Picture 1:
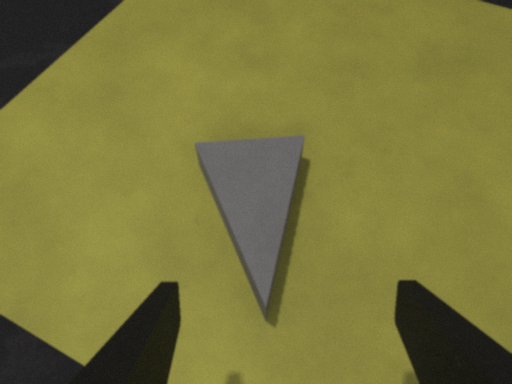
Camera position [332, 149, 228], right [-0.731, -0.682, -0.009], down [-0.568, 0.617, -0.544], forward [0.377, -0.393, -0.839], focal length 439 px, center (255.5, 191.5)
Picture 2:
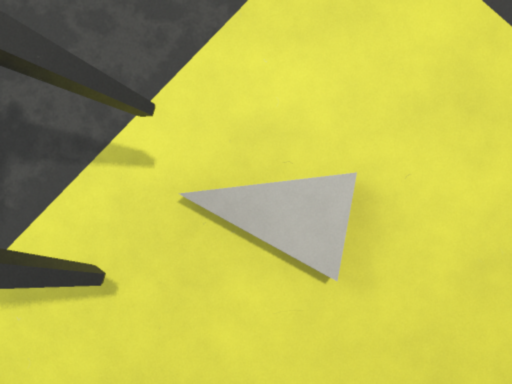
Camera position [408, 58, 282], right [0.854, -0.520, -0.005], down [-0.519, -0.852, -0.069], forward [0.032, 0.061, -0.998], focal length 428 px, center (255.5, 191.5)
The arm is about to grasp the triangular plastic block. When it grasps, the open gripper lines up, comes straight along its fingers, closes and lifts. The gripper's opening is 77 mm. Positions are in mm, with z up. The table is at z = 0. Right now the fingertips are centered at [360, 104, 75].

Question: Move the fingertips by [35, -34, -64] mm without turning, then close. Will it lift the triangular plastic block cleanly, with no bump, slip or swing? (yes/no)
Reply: yes

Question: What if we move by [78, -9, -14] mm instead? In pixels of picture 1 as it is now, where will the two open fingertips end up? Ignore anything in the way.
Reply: [86, 184] and [253, 183]
